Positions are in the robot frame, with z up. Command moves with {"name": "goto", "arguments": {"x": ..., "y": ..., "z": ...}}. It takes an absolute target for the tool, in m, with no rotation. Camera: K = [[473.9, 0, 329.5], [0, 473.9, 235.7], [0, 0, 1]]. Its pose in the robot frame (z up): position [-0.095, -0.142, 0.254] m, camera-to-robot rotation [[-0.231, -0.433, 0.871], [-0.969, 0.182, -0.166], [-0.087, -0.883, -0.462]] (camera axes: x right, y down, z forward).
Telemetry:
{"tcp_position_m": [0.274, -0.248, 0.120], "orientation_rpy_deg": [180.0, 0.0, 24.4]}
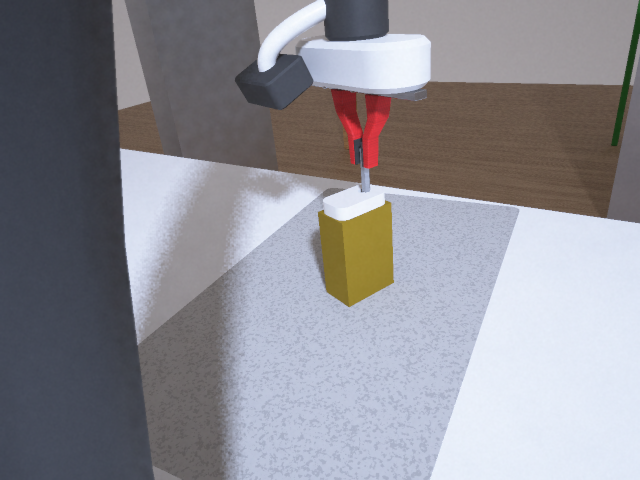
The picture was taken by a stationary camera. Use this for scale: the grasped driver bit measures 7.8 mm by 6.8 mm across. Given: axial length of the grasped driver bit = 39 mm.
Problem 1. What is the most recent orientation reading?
[180.0, 0.0, 24.4]
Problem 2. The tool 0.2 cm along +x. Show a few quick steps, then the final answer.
Now at [0.274, -0.248, 0.120]
Move by [0.002, 0.000, 0.000]
x: 0.274 + 0.002 = 0.276
y: -0.248 + 0.000 = -0.248
z: 0.120 + 0.000 = 0.120
Answer: {"name": "goto", "arguments": {"x": 0.276, "y": -0.248, "z": 0.120}}
